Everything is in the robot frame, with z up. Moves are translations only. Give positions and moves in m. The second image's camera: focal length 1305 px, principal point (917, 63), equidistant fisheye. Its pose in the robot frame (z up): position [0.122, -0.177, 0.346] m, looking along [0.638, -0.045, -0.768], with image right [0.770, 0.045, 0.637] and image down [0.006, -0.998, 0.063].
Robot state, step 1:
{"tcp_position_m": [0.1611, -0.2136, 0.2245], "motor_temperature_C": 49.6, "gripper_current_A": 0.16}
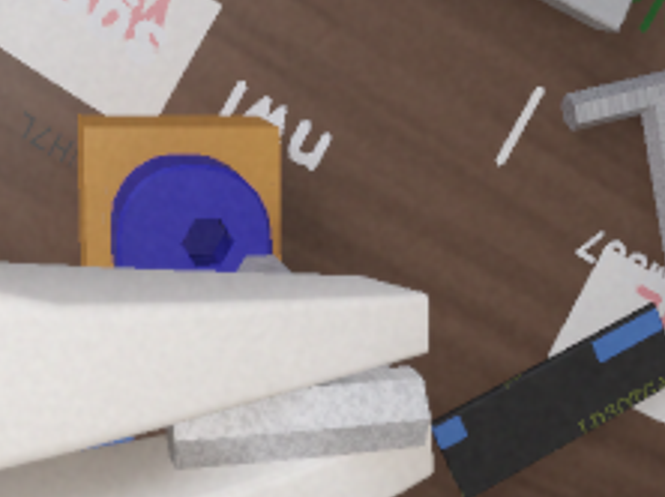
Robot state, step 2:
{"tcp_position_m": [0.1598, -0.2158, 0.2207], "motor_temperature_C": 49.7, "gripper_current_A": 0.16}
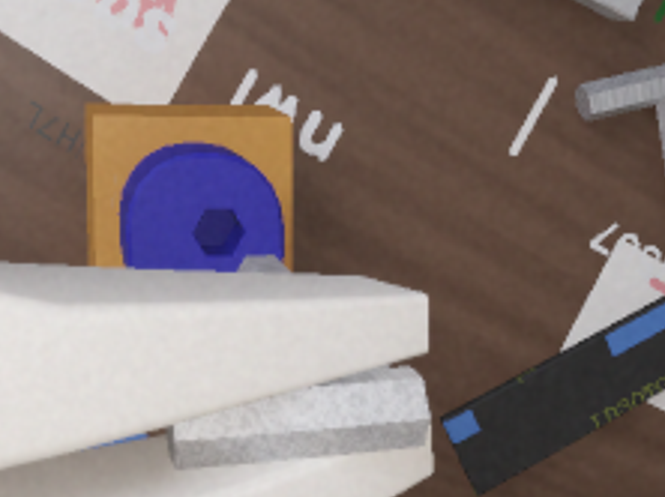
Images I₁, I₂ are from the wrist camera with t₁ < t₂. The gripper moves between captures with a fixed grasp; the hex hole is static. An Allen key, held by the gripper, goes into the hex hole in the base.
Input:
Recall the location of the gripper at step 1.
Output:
[0.1611, -0.2136, 0.2245]
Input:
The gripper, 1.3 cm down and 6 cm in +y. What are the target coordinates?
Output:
[0.1598, -0.1558, 0.2077]
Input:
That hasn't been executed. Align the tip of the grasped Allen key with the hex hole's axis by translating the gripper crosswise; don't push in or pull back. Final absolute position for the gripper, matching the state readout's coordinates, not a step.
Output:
[0.1599, -0.2158, 0.2207]
